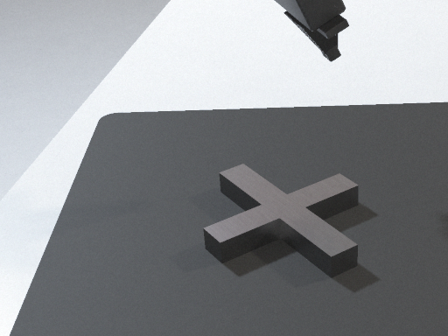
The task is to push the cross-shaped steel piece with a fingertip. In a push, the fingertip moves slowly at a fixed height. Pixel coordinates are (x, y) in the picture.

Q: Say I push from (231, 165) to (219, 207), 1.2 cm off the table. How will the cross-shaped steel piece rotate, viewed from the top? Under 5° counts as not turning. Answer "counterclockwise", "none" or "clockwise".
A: counterclockwise
